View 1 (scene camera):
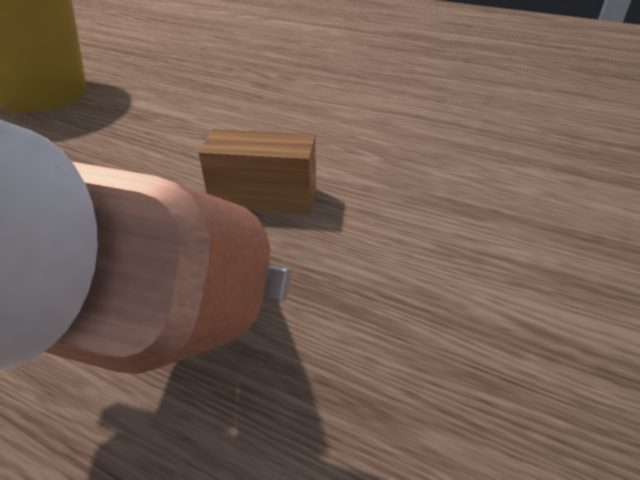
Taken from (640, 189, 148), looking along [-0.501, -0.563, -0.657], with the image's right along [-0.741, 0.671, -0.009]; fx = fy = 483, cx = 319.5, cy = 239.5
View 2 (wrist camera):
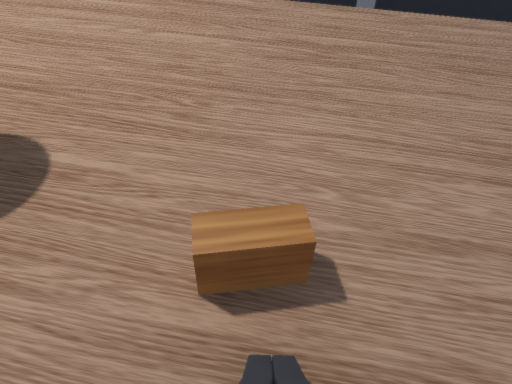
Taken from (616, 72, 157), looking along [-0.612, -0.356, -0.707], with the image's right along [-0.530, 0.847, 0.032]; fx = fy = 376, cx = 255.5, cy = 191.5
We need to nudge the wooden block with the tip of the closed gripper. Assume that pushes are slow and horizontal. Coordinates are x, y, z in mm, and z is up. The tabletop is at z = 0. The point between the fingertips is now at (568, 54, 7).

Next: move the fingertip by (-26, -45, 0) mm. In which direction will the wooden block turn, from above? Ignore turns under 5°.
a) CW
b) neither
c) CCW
a

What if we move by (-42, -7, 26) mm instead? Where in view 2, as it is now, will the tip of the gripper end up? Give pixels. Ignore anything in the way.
(312, 254)

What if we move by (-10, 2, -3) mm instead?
(287, 364)
